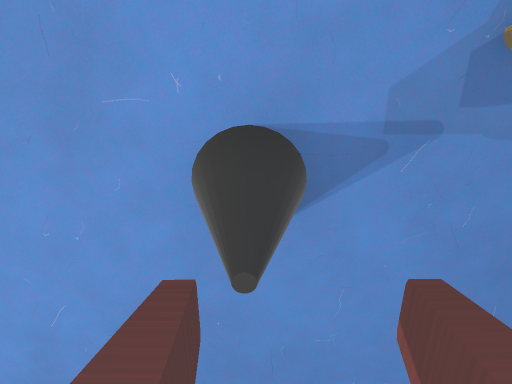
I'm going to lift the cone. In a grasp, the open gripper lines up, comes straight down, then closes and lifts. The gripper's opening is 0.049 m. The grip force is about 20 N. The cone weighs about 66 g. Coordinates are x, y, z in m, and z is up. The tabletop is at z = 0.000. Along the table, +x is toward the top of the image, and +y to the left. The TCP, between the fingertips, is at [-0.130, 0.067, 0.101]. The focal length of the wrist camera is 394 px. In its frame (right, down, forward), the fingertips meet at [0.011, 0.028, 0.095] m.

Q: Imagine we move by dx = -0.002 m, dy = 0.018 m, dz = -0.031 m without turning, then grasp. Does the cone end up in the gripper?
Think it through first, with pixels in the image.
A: Open fingertips: [155, 245] and [309, 245]
Their height above the table: 0.069 m
Way in: clear.
The fingers overlap it by 0.009 m from their tips.
Width at the pads: 0.013 m
Once gripped, the pads press on it about 20° from head-on.
Weight: about 66 g
Center of mass: [248, 202], 0.003 m horizontally from the middle of where it's gripped
The pads can hold that.
Answer: Yes
